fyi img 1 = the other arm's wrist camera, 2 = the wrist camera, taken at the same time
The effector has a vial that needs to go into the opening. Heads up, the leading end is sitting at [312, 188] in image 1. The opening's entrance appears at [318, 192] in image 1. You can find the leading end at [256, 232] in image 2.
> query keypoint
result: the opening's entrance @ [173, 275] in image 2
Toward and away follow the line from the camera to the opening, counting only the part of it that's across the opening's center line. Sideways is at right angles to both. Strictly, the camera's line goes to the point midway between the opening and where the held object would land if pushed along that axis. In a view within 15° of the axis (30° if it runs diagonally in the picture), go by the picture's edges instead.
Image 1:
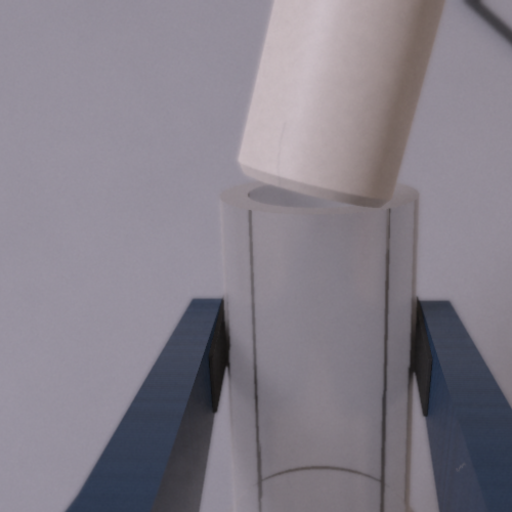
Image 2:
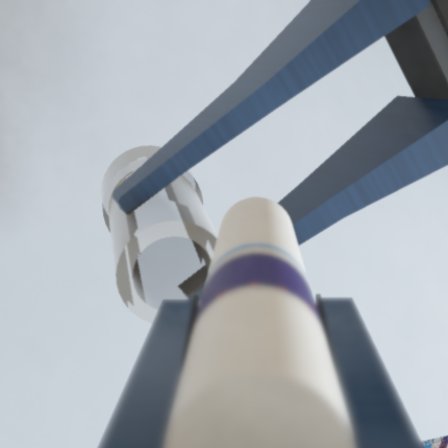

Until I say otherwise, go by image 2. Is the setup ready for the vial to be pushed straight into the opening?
Not yet. Tilt the vial's tail end 7.8° to the right and 13.5° away from the viewer, pivoting on its leading end. Move the vial 19.9 mm to the left and 2.9 mm away from the viewer. Then push it straight in.
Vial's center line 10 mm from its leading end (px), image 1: [338, 85]
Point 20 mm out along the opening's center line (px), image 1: [317, 24]
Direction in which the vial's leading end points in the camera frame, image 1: [-0.24, 0.95, 0.19]
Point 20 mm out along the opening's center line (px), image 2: [185, 315]
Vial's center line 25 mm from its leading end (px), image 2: [256, 258]
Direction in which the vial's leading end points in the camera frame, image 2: [0.03, -0.22, 0.97]
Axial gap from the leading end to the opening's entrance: 4.3 mm
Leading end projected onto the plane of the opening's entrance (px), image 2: [251, 225]
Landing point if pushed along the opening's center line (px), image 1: [312, 231]
